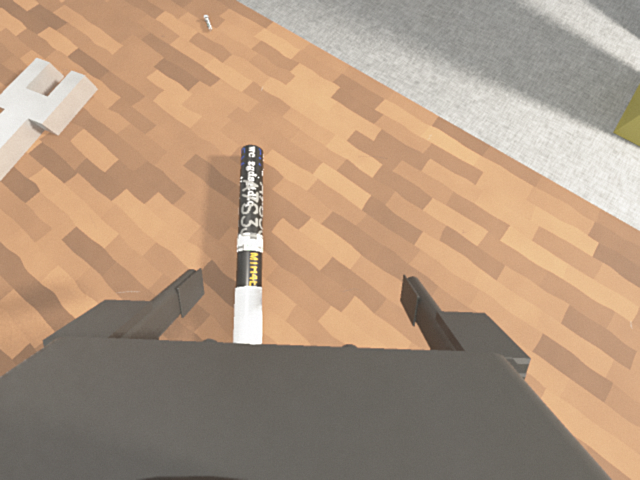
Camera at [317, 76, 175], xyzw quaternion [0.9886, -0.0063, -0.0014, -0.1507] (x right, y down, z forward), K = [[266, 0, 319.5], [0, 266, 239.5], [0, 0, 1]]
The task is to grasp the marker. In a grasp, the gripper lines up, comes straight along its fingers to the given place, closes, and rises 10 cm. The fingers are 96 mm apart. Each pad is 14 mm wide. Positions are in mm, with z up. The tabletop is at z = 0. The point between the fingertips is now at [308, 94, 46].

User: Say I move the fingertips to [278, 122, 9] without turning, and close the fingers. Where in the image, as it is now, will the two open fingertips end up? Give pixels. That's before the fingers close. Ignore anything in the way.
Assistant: [186, 247] and [333, 251]

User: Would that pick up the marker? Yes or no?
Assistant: Yes

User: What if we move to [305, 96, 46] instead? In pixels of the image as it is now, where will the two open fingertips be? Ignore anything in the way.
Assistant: [196, 277] and [394, 284]

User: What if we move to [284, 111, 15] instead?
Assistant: [189, 262] and [344, 267]
